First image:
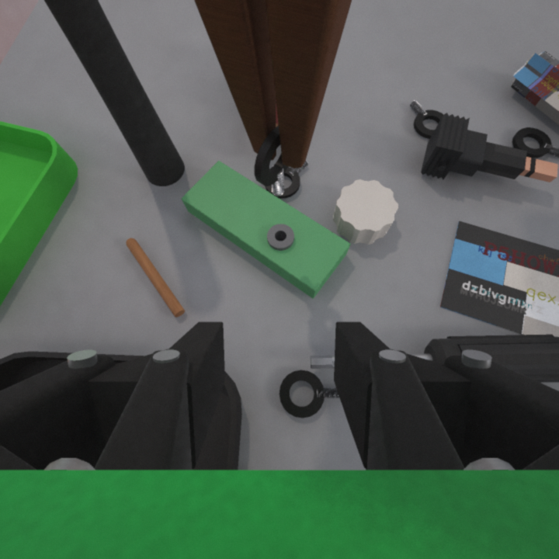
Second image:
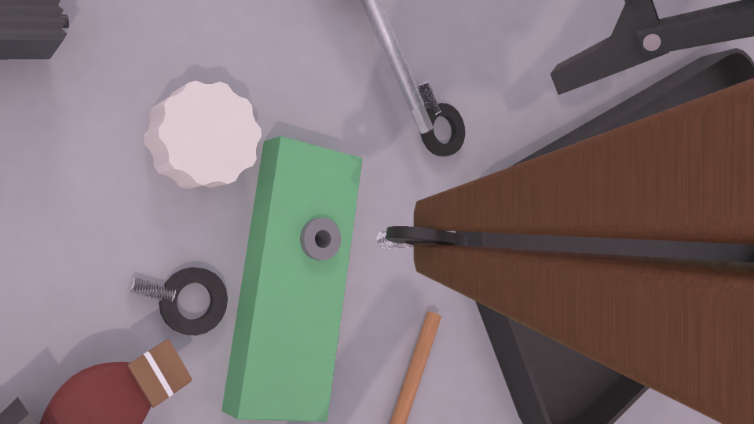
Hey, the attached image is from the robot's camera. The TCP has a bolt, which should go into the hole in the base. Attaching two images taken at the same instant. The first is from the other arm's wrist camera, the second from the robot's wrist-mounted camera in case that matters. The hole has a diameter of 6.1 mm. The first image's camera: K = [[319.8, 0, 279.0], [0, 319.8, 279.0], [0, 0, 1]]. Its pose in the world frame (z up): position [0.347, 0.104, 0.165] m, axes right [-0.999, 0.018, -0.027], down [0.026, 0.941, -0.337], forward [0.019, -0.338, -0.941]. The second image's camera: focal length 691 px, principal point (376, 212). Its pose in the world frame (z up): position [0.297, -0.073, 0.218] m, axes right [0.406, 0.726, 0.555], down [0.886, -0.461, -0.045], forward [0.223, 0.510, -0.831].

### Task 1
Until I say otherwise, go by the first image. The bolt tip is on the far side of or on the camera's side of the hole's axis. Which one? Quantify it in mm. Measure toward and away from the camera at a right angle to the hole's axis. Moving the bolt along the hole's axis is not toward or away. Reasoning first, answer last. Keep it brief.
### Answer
The first image: tip at (278, 191), hole at (280, 235)
The second image: tip at (383, 239), hole at (323, 238)
Let g be the gap along the axis, d the offset away from the first image's camera, and s the offset to the right in the first image
s ≈ -0.1 mm
In the first image it looks 18.2 mm out along the axis: 0.46 g + 0.89 d = 18.2
In the second image it looks 17.2 mm out along the axis: 0.49 g - 0.76 d - 0.42 s = 17.2
Solving: g = 37.0 mm, d = 1.3 mm
=> far side, 1.3 mm
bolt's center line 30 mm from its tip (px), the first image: (275, 135)
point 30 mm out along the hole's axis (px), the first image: (278, 203)
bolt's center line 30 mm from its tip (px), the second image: (450, 238)
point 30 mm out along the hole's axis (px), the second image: (372, 237)
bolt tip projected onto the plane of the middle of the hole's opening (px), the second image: (320, 241)
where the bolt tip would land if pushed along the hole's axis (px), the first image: (280, 233)

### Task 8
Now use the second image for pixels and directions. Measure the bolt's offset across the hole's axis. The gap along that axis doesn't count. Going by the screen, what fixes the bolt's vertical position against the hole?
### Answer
Bring it higher

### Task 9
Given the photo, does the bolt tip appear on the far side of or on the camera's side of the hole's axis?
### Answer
camera's side
